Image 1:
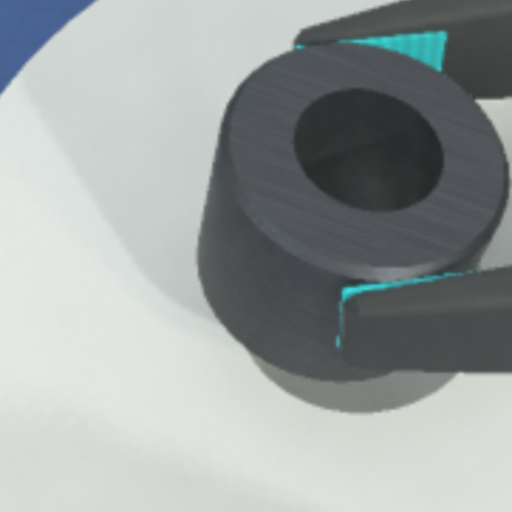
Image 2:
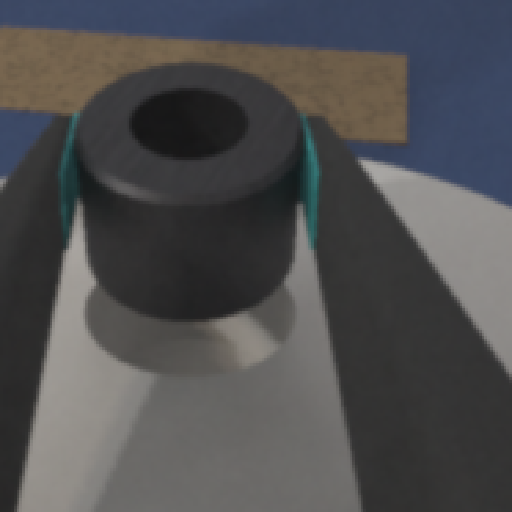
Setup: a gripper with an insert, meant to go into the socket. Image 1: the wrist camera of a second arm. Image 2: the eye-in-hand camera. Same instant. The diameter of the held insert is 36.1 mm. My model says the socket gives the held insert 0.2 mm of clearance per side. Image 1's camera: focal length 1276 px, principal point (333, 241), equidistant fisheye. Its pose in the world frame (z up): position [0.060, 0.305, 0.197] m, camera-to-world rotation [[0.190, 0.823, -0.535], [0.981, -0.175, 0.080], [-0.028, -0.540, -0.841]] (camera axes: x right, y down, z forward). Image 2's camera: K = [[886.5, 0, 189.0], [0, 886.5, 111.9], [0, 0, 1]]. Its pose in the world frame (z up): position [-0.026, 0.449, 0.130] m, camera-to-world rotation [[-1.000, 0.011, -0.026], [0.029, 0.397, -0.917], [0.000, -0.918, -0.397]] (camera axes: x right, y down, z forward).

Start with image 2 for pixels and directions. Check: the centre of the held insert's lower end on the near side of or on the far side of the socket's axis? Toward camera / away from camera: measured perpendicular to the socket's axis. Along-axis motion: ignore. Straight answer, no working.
far side

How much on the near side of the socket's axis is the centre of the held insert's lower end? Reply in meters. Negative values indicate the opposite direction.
-0.0044

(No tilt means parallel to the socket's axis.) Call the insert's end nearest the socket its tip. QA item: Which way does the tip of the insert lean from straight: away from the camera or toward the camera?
The tip leans 13° away from the camera.

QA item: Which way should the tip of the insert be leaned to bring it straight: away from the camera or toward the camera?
The tip should be leaned 13° toward the camera.
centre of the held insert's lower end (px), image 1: (328, 263)
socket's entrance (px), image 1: (361, 297)
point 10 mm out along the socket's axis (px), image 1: (360, 260)
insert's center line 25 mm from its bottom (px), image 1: (368, 151)
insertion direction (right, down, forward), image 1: [0.03, 0.54, 0.84]
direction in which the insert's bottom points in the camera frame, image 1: [-0.20, 0.55, 0.81]
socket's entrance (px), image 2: (190, 306)
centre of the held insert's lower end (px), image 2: (190, 240)
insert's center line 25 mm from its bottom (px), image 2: (188, 125)
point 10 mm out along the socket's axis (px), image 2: (190, 256)
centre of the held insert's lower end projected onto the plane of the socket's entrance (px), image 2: (190, 291)
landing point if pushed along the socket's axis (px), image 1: (330, 302)
